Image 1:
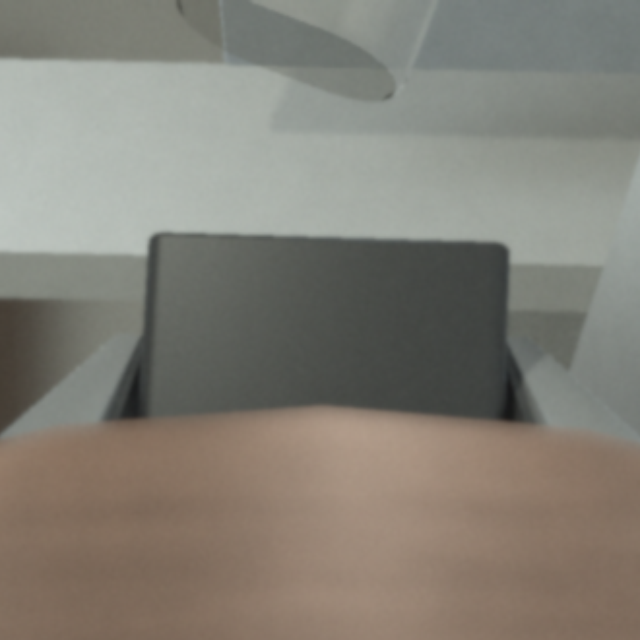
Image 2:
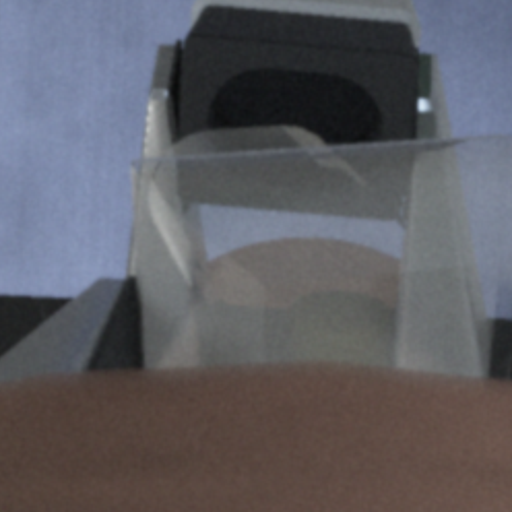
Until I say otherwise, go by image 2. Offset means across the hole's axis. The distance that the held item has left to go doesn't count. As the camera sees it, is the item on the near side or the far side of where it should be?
the far side
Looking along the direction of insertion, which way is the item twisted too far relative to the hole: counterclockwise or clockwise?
counterclockwise
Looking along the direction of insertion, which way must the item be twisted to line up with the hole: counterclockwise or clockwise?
clockwise
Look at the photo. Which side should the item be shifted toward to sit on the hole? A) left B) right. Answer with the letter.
B
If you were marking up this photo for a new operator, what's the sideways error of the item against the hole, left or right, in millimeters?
Left, 4.8 mm
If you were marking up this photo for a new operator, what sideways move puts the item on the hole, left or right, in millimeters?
Right, 4.8 mm
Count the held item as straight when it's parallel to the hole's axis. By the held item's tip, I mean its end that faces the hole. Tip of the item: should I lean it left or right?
Right.
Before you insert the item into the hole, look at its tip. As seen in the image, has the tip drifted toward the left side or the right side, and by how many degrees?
The left side, 18 degrees
